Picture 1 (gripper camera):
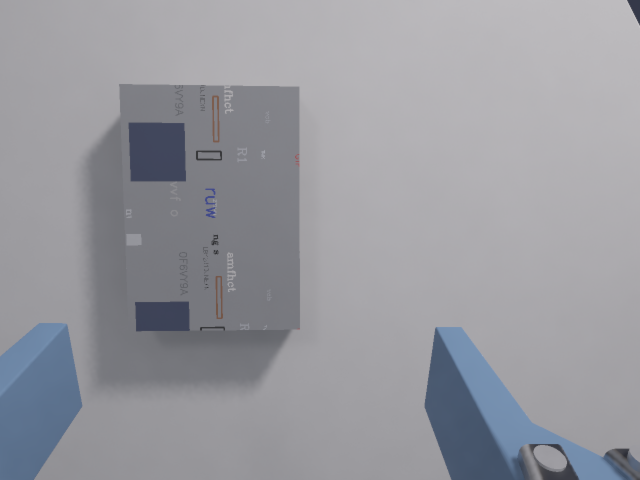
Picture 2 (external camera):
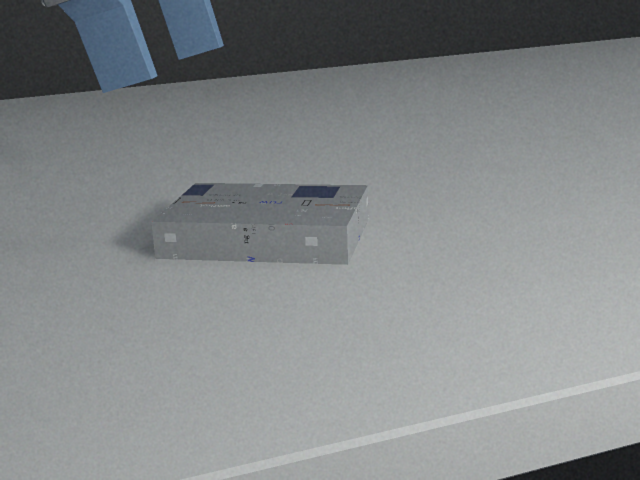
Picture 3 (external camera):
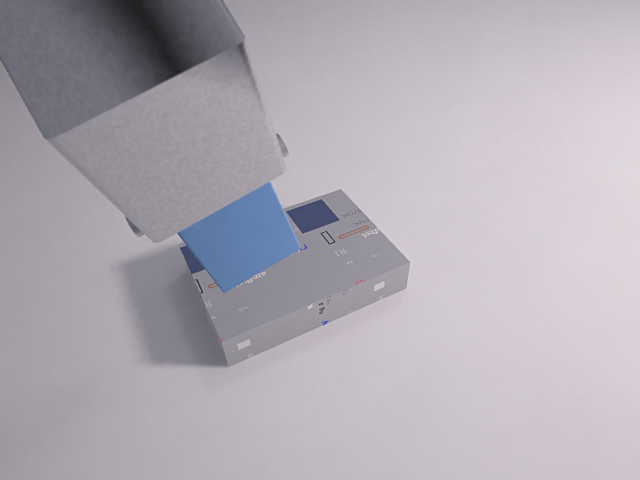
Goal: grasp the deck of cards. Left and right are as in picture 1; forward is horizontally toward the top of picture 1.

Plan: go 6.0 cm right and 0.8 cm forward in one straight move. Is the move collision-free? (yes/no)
yes
